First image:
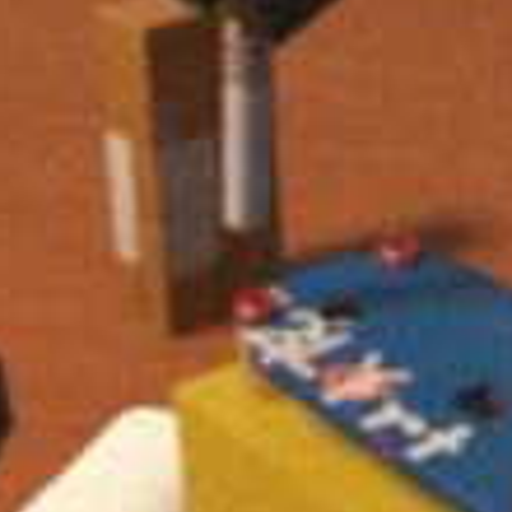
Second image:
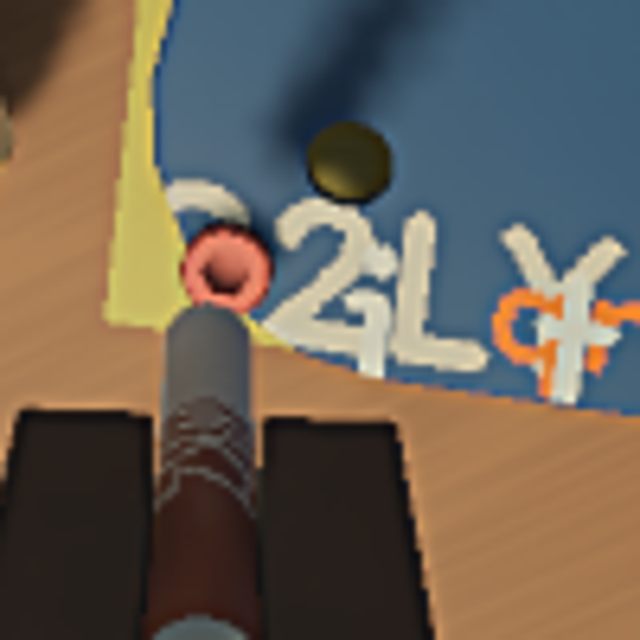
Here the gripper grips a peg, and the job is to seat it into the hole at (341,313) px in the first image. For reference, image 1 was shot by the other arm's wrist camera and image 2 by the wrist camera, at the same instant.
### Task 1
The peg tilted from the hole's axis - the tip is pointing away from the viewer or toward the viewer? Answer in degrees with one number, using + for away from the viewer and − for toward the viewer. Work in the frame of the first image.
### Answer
4

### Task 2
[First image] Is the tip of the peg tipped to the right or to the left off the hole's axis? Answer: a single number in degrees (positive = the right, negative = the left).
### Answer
-4

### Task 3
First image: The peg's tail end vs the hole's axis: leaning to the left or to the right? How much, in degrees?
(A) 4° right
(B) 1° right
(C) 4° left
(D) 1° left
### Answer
A
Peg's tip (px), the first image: (246, 218)
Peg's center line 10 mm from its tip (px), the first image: (247, 134)
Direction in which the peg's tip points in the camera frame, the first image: [-0.10, 0.86, 0.50]
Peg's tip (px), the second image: (208, 344)
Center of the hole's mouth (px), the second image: (349, 165)
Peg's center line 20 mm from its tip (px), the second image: (205, 473)
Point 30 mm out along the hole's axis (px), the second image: (311, 327)
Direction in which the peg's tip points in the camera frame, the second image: [0.07, -0.17, 0.98]
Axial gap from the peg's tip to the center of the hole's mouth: 12 mm
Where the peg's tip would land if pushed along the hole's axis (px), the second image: (229, 280)
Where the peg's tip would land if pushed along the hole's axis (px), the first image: (253, 315)

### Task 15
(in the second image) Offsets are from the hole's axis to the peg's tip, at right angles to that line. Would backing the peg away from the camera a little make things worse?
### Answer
Yes

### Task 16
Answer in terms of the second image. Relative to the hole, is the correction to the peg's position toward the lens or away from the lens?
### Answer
Toward the lens

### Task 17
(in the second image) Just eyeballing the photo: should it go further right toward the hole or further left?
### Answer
It should go further right.
